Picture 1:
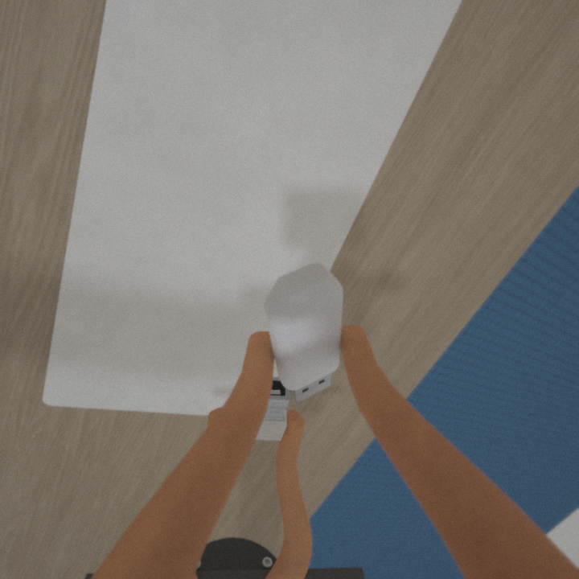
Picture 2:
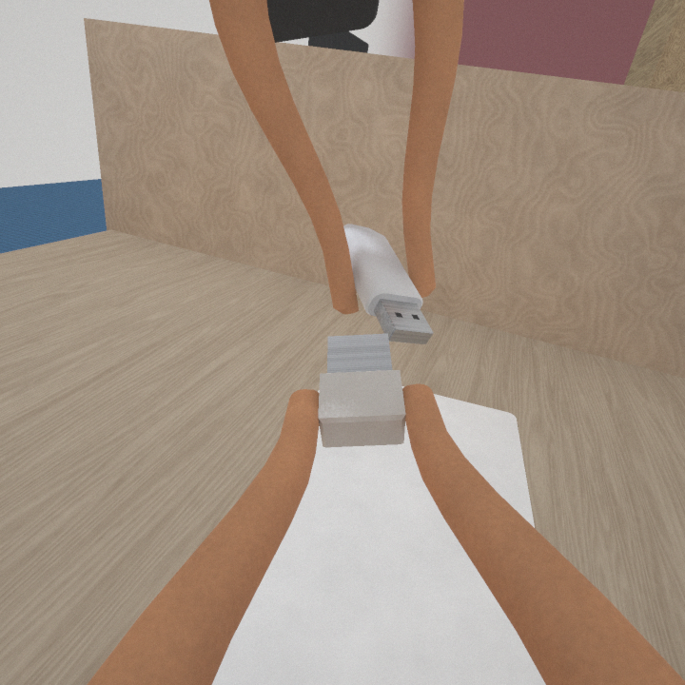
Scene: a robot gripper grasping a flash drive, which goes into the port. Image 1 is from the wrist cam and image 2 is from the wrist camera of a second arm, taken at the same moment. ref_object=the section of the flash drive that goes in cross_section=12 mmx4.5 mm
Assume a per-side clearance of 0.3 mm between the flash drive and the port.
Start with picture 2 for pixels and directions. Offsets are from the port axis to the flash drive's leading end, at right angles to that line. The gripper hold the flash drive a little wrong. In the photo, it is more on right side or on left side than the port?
Right side
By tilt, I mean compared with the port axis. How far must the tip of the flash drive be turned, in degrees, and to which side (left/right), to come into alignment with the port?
14.2 degrees, left
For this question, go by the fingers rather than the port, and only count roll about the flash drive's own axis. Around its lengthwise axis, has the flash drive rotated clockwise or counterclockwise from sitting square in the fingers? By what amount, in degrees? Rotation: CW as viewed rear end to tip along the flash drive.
24.8 degrees counterclockwise
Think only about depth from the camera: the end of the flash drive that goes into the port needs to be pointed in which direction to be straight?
Toward the camera
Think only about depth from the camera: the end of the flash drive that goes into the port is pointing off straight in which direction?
Away from the camera
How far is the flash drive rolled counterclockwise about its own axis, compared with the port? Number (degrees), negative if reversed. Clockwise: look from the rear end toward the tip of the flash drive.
+24.8
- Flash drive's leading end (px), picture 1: (310, 388)
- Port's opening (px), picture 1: (264, 387)
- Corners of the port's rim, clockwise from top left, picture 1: (243, 378), (285, 381), (285, 396), (243, 393)
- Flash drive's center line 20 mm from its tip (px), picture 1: (307, 354)
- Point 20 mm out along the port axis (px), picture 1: (274, 348)
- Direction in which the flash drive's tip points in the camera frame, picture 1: [0.07, 0.63, 0.78]
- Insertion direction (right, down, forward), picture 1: [-0.18, 0.67, 0.72]
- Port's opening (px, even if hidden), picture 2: (358, 345)
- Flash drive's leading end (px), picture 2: (411, 337)
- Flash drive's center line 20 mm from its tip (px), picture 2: (385, 288)
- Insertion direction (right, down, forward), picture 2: [0.01, 0.71, -0.71]
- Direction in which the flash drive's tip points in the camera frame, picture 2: [0.27, 0.71, -0.65]
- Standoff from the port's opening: 2 mm
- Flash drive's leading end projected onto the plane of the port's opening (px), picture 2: (411, 341)
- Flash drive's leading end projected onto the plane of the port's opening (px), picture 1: (309, 390)
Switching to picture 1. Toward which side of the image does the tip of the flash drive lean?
Right
